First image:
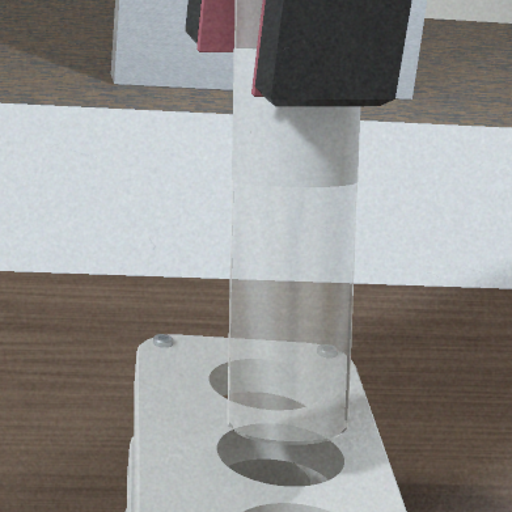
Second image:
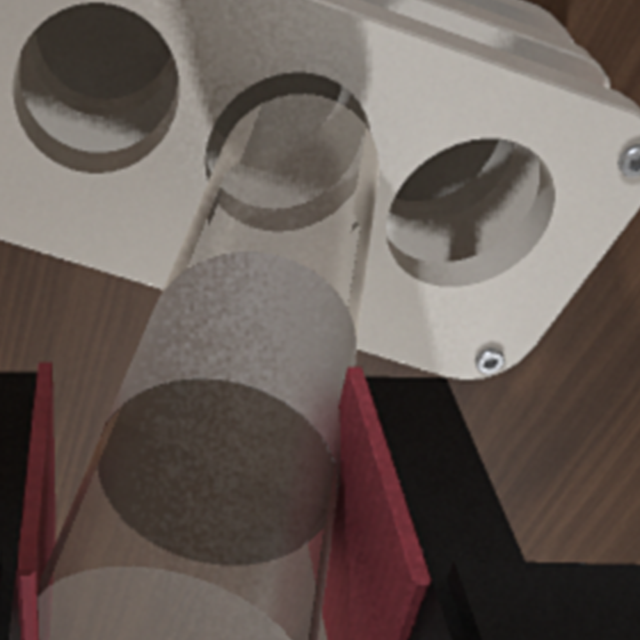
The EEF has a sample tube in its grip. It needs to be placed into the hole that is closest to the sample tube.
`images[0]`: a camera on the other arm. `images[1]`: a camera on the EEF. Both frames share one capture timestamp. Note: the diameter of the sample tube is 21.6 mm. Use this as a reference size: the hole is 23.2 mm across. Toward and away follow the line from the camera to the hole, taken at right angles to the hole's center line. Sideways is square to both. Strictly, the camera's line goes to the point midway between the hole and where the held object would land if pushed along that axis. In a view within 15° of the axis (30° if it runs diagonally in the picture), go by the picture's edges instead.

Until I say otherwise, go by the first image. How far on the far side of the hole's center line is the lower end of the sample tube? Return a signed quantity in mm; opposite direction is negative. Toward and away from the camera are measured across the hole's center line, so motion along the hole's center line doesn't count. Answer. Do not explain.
-0.7
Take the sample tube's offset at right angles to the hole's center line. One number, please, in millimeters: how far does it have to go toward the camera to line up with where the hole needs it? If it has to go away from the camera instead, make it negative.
-0.7 mm
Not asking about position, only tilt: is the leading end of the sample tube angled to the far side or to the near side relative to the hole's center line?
near side
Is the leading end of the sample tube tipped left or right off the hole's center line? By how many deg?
right, 5°
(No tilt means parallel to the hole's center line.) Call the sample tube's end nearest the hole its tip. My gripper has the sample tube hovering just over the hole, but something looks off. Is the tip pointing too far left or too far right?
Too far right.
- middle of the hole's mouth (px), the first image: (280, 453)
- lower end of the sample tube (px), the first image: (287, 428)
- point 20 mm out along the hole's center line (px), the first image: (293, 353)
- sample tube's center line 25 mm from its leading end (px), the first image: (291, 291)
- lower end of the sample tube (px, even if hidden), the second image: (297, 171)
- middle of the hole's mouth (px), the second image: (287, 156)
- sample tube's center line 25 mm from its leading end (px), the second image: (273, 257)
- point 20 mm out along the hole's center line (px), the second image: (300, 221)
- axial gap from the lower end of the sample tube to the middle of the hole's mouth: 5.6 mm
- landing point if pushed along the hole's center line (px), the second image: (293, 154)
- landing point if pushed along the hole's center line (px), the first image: (283, 455)
